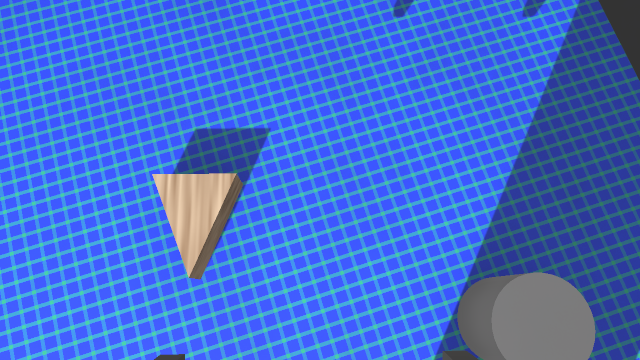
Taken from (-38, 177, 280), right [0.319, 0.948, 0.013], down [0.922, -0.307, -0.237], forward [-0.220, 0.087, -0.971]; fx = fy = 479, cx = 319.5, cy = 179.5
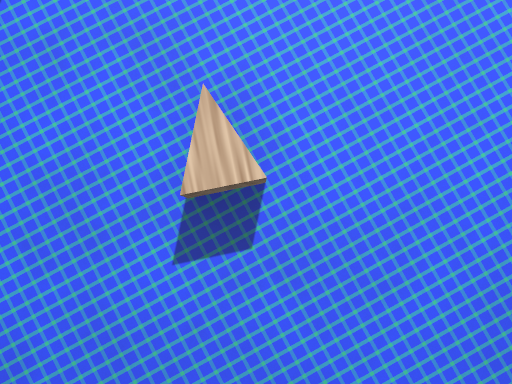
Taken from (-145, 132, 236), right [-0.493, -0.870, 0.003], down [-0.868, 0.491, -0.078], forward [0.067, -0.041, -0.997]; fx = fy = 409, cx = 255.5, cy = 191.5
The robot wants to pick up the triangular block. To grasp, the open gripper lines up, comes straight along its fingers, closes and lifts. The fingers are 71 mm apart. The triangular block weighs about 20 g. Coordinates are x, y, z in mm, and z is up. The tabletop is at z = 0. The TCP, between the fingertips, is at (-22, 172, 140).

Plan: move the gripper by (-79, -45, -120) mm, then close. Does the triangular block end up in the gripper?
Yes.

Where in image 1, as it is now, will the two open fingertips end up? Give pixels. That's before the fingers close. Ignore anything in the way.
(125, 214) and (255, 213)
